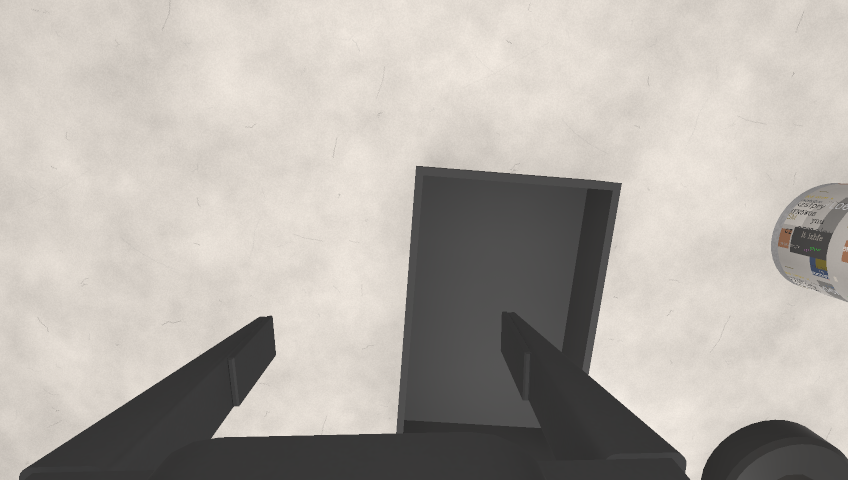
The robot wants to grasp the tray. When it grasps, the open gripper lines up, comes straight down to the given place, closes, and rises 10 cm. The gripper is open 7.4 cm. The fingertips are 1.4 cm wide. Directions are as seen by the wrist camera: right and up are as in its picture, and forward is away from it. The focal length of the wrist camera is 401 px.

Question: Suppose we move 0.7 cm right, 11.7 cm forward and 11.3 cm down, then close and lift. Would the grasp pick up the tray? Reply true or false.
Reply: false

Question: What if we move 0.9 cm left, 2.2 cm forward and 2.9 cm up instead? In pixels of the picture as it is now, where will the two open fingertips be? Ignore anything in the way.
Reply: [272, 245] and [467, 242]

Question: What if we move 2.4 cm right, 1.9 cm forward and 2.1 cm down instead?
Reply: [357, 378] and [555, 374]
